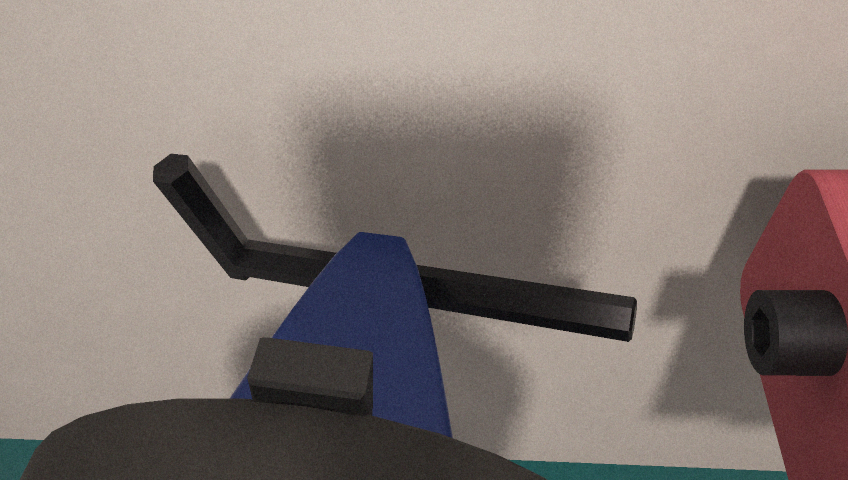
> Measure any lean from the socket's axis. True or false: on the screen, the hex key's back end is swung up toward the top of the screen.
True

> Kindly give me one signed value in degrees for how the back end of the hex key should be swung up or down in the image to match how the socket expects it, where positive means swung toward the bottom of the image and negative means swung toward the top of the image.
+9.2°

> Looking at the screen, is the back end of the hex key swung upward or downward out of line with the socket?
upward

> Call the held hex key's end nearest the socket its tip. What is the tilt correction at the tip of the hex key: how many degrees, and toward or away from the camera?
16.5° away from the camera

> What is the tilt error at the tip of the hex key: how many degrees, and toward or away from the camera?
16.5° toward the camera

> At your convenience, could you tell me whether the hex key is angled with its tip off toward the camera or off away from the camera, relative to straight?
Toward

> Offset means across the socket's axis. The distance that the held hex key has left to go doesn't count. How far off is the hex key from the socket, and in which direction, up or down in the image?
2 mm up

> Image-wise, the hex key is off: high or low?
High

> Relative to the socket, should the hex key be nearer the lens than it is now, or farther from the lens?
Nearer
